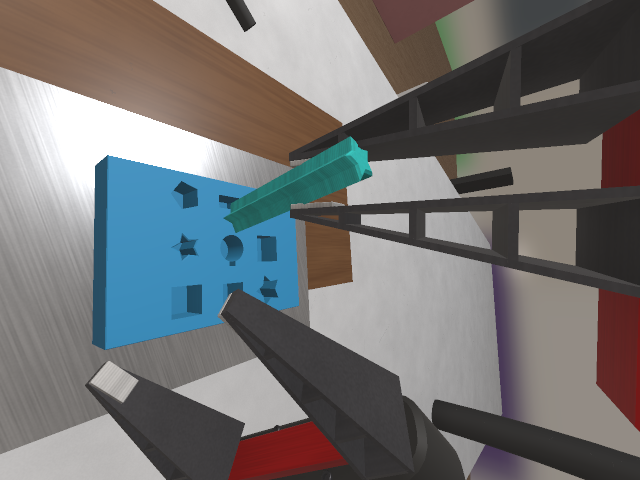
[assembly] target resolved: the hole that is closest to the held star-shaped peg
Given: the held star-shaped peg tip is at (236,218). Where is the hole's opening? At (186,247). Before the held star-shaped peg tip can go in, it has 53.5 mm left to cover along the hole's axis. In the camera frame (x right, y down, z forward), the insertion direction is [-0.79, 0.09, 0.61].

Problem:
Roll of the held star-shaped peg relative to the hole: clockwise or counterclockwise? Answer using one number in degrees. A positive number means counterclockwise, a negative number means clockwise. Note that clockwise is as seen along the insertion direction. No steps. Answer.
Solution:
4
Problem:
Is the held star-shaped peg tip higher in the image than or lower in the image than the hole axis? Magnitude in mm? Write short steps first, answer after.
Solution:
Tip at (236,218), hole at (186,247)
Gap along the axis ≈ 53.5 mm
Pushed straight in, it lands at (176,232)
Its miss has a component of 16.9 px up in the image
Scale that way ≈ 1.85 px/mm
Offset = 16.9 / 1.85 = 9.1 mm
Answer: 9.1 mm higher
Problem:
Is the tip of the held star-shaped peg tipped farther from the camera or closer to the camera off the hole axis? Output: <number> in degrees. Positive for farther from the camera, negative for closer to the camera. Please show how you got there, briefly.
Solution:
Tip at (236,218)
50 mm back along its center line: (324,176)
If it were straight, that would be at (334,196)
The difference has a component of 4.7 px closer to the camera
At about 1.84 px/mm, that's 4.7 / 1.84 = 2.6 mm
Its tail end leans asin(2.6 / 50) = 3° that way, so its tip points farther from the camera
Answer: 3
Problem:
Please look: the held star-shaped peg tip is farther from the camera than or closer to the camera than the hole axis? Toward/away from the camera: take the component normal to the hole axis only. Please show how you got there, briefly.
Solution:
Tip at (236,218), hole at (186,247)
Gap along the axis ≈ 53.5 mm
Pushed straight in, it lands at (176,232)
Its miss has a component of 6.8 px closer to the camera
Scale that way ≈ 1.84 px/mm
Offset = 6.8 / 1.84 = 3.7 mm
Answer: Closer
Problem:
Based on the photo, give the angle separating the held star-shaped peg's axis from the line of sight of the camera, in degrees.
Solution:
35
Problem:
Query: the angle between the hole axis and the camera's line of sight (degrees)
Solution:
27
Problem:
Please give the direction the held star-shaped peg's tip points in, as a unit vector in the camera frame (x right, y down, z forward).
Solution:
[-0.73, 0.20, 0.65]
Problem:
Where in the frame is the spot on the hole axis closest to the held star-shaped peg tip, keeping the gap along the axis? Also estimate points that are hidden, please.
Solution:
(248,238)
